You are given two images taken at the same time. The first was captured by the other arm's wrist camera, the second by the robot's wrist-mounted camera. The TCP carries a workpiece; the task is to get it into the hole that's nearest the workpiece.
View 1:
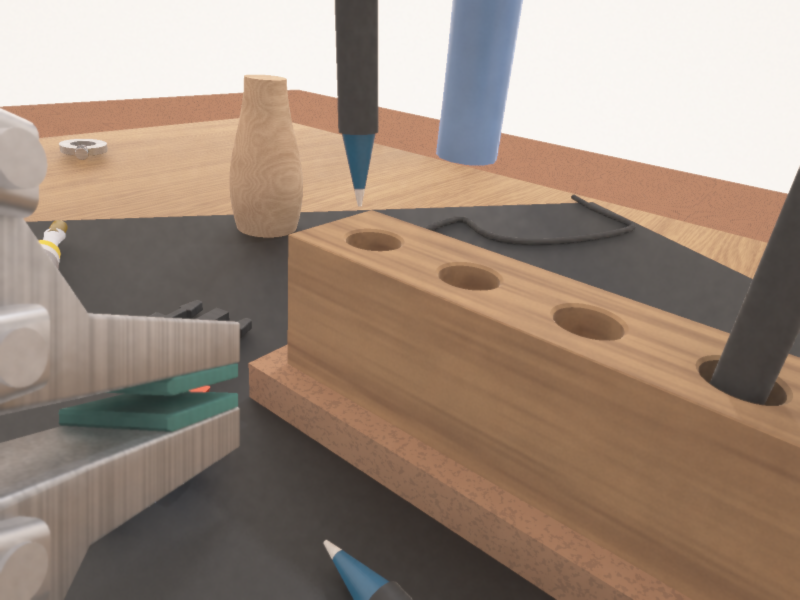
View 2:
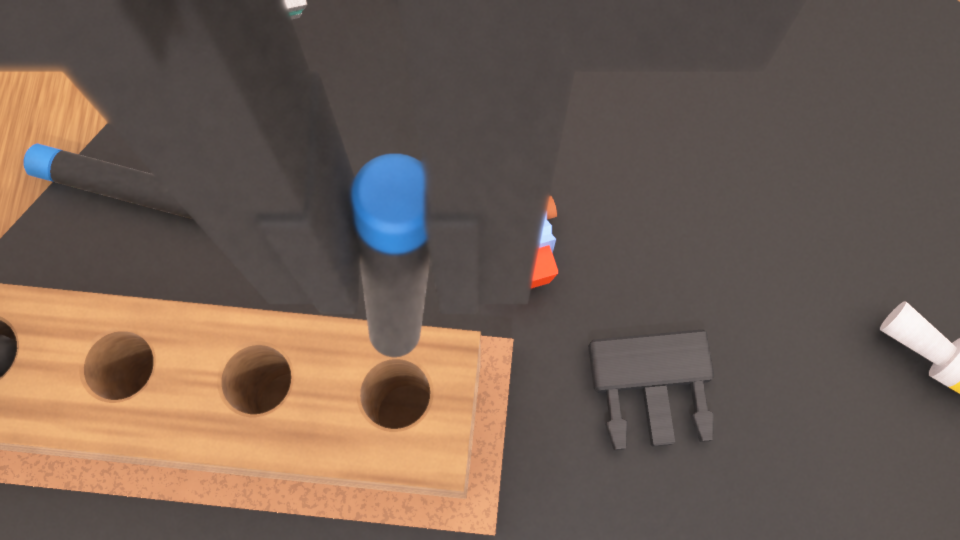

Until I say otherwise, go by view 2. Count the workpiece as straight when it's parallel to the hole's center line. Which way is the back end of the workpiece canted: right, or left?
It's canted right.

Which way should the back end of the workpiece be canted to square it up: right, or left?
It should be canted left.

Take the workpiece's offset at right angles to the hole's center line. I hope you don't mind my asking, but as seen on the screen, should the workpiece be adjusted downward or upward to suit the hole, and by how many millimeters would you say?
Downward, 8.3 mm

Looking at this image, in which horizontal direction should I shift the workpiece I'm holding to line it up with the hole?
To the left.

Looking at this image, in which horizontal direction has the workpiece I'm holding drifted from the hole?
To the right.

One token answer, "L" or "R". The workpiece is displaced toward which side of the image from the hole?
R
